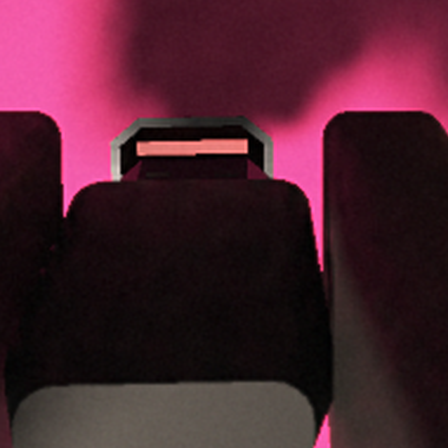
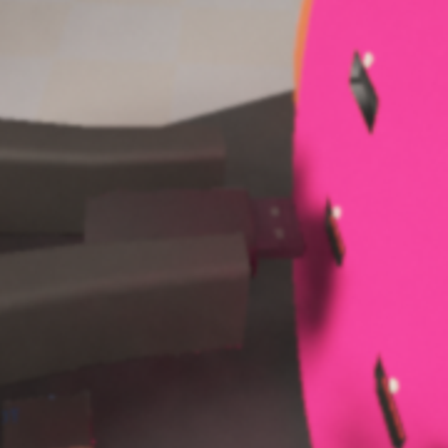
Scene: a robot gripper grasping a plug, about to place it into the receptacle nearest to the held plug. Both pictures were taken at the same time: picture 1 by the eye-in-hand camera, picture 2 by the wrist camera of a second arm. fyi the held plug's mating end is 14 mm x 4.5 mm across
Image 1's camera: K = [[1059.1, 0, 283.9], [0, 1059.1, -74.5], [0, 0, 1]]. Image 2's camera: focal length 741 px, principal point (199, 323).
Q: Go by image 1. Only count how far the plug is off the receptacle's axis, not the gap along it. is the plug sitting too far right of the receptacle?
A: yes
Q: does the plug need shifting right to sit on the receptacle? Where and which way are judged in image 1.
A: no
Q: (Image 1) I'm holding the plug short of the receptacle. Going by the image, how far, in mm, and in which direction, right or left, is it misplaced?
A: 1 mm, right
